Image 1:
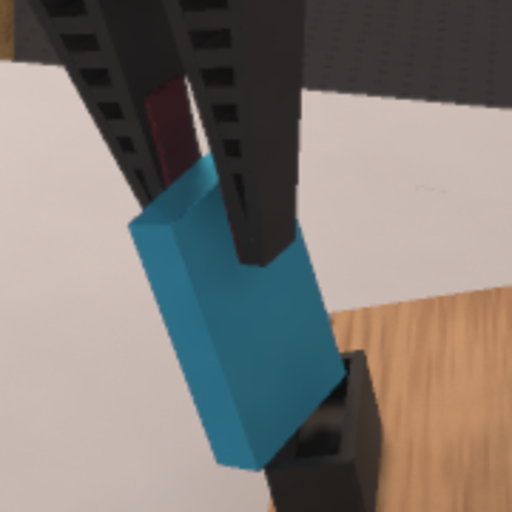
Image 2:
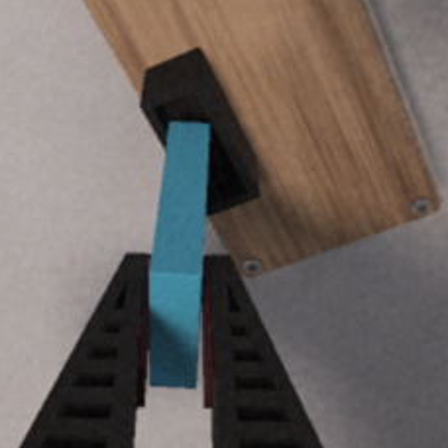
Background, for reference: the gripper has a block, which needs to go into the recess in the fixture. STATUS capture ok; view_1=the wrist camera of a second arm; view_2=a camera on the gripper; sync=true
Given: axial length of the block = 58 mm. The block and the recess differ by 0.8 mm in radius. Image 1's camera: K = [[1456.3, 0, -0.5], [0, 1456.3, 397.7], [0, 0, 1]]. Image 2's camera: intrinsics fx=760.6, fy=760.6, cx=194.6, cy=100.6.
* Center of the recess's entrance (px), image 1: [316, 407]
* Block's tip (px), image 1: [283, 419]
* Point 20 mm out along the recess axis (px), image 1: [295, 326]
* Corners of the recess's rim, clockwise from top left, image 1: [295, 365], [351, 358], [339, 454], [278, 461]
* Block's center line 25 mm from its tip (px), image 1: [249, 320]
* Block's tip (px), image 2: [188, 174]
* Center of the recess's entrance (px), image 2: [201, 151]
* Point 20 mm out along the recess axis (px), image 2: [201, 194]
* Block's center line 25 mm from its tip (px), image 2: [182, 233]
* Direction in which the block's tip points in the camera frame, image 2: [0.04, -0.51, 0.86]
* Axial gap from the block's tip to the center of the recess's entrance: 1.0 mm
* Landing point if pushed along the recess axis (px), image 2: [188, 172]
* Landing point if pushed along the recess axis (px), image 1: [284, 423]
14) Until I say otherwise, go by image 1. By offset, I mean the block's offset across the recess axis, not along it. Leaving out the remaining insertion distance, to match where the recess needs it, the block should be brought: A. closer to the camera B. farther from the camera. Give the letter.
B
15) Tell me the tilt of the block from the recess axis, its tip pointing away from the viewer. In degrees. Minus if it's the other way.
1
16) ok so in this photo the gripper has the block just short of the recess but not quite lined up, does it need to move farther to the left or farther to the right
farther to the right
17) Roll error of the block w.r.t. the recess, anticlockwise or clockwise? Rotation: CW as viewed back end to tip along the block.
Clockwise
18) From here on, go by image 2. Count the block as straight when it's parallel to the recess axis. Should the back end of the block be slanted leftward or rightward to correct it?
It should be slanted rightward.
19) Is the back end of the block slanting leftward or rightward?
It slants leftward.
